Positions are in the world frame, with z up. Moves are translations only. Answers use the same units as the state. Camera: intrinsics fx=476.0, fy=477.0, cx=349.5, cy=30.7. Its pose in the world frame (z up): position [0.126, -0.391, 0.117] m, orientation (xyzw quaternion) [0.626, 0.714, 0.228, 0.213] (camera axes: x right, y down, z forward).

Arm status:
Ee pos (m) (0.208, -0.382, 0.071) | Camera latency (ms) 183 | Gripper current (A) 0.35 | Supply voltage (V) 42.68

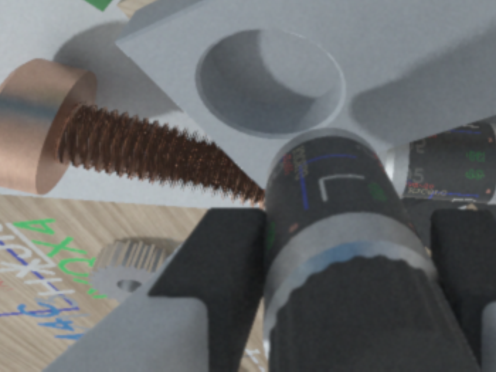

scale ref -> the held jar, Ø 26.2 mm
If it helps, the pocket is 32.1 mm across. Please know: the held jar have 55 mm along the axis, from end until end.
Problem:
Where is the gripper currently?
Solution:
(0.208, -0.382, 0.071)
